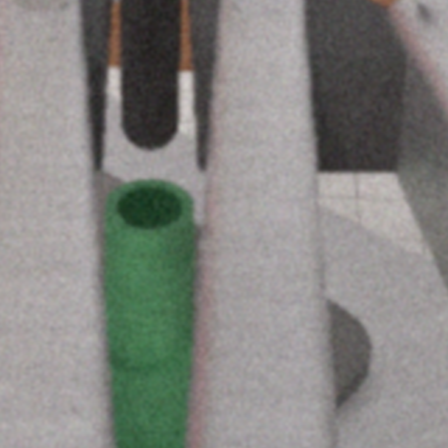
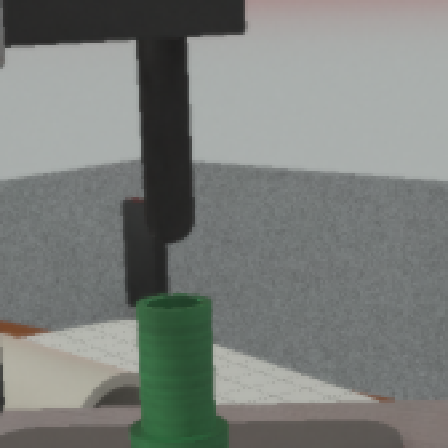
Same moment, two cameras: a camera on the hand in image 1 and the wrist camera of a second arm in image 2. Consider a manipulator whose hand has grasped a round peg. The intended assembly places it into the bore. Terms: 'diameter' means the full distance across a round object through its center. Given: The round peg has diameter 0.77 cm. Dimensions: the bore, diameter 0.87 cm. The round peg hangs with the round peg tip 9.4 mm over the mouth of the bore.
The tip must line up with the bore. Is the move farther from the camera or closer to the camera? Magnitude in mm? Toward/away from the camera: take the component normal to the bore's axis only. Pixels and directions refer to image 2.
0.0 mm
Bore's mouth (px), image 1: (149, 206)
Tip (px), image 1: (150, 144)
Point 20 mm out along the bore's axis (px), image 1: (150, 72)
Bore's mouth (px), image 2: (173, 302)
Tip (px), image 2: (171, 242)
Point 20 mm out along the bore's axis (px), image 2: (167, 174)
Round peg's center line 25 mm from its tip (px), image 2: (163, 78)
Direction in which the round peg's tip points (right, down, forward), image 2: [0.03, 0.97, 0.22]
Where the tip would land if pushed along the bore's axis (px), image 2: (173, 302)
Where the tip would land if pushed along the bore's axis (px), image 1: (150, 206)
